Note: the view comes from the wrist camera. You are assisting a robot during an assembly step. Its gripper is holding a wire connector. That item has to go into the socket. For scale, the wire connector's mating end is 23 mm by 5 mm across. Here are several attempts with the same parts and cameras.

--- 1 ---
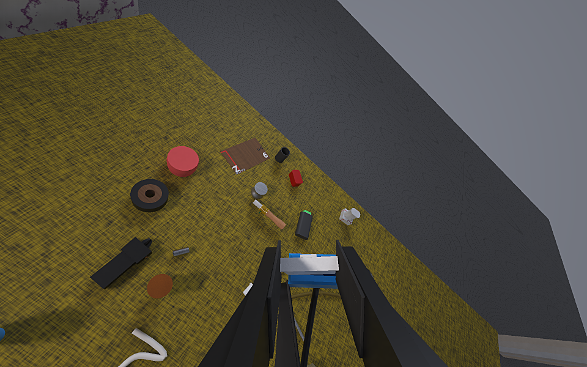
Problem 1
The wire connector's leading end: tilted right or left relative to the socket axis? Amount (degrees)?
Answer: right, 6°
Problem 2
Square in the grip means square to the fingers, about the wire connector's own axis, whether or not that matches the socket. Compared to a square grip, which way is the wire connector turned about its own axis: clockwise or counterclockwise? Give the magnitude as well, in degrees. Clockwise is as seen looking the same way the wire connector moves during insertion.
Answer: 0°
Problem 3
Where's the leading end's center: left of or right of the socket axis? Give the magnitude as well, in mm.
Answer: left, 5.7 mm
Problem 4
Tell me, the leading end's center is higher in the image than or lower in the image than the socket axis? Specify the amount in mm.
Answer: 0.0 mm
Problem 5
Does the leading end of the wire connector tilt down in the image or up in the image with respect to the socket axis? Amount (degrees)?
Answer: up, 3°
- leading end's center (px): [311, 268]

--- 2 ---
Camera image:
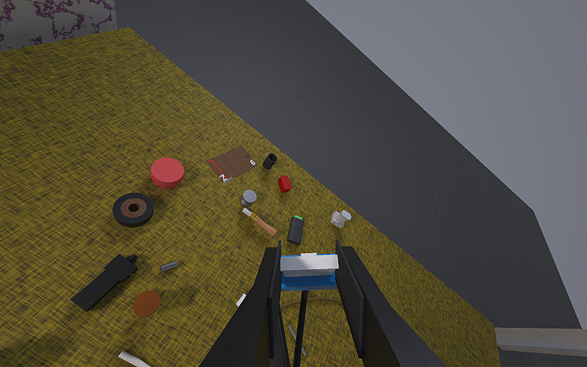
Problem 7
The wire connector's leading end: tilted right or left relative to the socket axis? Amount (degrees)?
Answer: 0°
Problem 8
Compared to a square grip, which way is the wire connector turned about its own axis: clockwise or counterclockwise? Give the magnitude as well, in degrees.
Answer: counterclockwise, 2°
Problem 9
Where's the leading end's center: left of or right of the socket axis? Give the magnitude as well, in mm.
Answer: 0.0 mm
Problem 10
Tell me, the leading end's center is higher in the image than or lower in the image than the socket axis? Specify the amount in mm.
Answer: lower, 0.1 mm
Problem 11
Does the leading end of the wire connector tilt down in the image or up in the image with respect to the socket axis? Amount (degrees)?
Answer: 0°
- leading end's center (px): [308, 270]

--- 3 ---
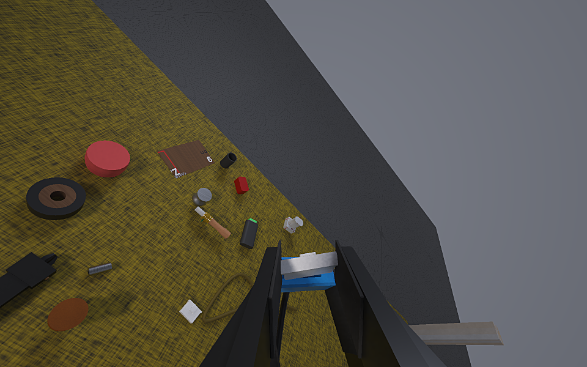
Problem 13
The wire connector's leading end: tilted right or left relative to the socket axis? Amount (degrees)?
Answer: right, 15°
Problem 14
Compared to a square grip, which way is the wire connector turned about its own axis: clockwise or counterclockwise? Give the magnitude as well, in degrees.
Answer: counterclockwise, 8°
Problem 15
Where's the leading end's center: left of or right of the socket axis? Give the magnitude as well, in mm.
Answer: right, 2.9 mm
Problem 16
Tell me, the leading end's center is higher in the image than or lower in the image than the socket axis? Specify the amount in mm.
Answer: lower, 0.4 mm
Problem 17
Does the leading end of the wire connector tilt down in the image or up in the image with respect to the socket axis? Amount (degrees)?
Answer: up, 1°
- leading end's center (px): [307, 270]

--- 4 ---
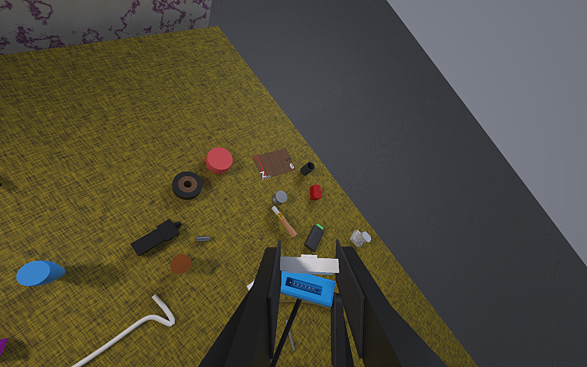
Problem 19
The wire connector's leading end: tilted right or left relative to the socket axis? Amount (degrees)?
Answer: right, 1°
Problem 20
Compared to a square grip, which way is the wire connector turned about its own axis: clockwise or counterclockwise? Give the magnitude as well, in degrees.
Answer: clockwise, 3°
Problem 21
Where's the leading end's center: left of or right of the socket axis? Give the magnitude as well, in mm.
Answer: right, 1.7 mm
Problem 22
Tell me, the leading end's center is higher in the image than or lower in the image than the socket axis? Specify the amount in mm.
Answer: higher, 2.8 mm
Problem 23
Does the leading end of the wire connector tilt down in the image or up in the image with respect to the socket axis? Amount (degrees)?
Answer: up, 6°
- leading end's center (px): [308, 268]

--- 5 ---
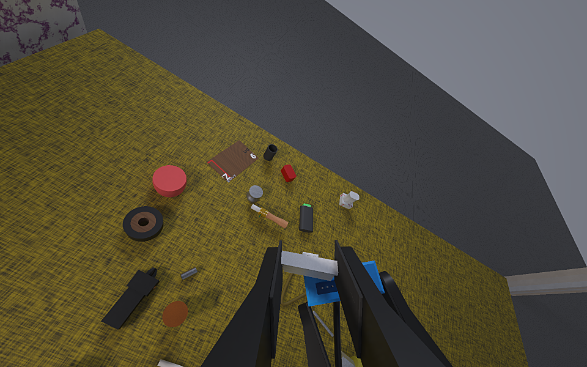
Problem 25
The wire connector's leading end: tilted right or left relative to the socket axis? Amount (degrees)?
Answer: left, 4°
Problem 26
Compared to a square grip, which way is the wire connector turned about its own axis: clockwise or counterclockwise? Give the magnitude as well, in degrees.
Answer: clockwise, 11°
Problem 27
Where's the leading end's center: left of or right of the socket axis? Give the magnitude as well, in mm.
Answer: left, 15.3 mm
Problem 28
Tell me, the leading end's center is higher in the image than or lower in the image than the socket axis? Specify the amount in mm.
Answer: higher, 6.0 mm
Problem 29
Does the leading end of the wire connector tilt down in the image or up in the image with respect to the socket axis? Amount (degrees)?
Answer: down, 6°
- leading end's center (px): [307, 270]

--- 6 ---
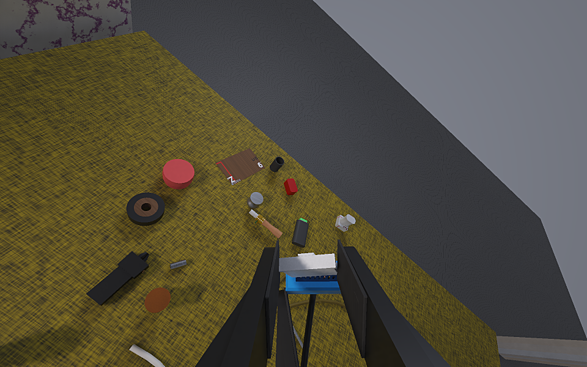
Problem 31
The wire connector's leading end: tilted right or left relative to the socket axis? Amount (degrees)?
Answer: right, 16°
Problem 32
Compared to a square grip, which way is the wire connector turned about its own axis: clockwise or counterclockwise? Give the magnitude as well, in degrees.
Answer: 0°
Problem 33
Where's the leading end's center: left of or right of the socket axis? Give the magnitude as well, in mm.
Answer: left, 2.4 mm
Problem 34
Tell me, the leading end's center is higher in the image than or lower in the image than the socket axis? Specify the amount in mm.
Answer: higher, 0.5 mm
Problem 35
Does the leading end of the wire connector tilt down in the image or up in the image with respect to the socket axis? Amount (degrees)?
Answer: 0°
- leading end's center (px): [314, 270]

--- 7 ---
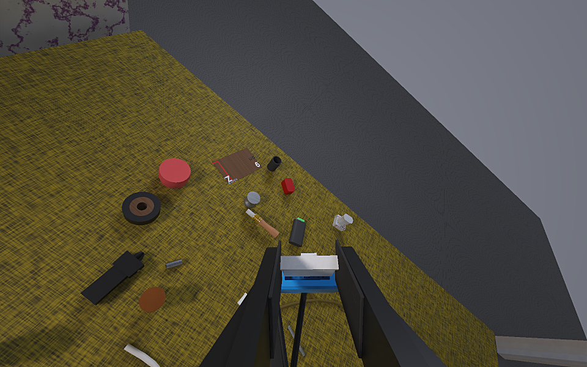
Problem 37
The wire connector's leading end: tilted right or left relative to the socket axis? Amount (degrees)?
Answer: 0°
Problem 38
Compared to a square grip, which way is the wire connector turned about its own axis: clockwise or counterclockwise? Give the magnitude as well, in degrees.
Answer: 0°
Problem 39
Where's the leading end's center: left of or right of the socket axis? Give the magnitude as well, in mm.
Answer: 0.0 mm
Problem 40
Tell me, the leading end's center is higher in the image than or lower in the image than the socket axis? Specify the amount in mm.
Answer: 0.0 mm
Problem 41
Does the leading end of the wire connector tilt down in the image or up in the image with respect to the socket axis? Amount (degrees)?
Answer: 0°
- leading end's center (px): [307, 270]

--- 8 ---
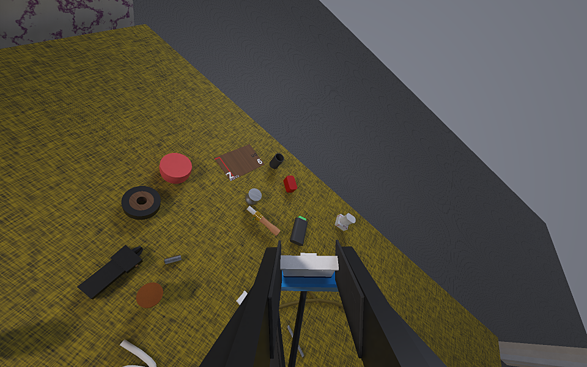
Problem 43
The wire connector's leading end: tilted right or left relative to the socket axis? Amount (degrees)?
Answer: 0°
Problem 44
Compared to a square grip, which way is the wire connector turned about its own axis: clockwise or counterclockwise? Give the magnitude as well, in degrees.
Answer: clockwise, 1°
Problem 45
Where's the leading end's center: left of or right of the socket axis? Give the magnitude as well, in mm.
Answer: 0.0 mm
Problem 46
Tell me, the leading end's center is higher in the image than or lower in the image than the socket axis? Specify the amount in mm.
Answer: higher, 0.1 mm
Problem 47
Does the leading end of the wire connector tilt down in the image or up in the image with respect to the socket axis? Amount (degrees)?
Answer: 0°
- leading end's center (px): [307, 270]
